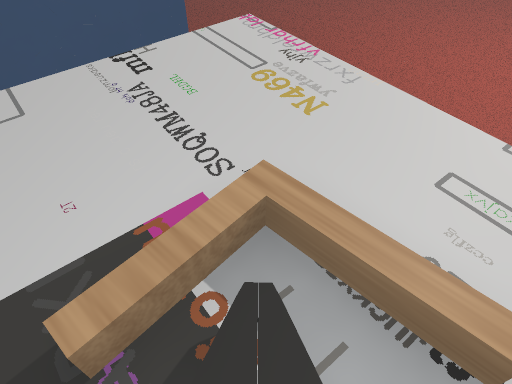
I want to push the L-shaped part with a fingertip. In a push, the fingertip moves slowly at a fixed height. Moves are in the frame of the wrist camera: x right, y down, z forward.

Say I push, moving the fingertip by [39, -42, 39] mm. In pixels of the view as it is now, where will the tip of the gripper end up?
[323, 202]

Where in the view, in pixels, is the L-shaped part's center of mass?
[280, 259]

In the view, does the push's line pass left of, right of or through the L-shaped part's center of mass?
Through it

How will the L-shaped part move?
It slides along with almost no turn.
